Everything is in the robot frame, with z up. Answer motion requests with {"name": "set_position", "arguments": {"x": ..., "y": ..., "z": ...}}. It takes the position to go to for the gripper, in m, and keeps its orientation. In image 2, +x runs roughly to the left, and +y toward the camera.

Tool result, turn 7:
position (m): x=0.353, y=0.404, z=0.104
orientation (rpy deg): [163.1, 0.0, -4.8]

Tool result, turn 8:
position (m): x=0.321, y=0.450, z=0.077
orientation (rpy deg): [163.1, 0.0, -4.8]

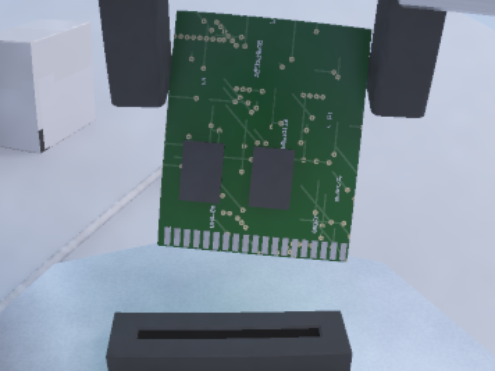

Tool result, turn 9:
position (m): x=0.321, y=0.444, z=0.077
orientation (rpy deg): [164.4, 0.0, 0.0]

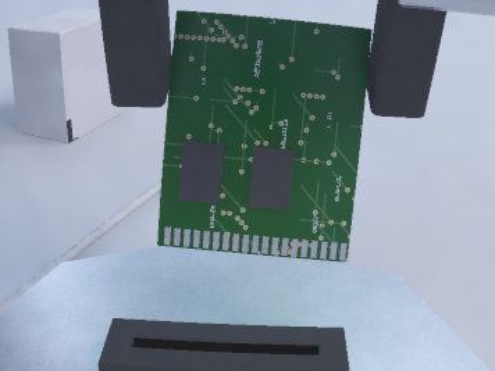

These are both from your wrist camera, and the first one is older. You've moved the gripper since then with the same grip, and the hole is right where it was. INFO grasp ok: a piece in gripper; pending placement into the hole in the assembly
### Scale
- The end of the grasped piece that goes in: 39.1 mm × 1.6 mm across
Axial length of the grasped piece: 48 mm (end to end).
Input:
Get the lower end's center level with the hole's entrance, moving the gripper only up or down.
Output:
{"name": "set_position", "arguments": {"x": 0.321, "y": 0.444, "z": 0.056}}

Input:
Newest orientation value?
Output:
[164.4, 0.0, 0.0]
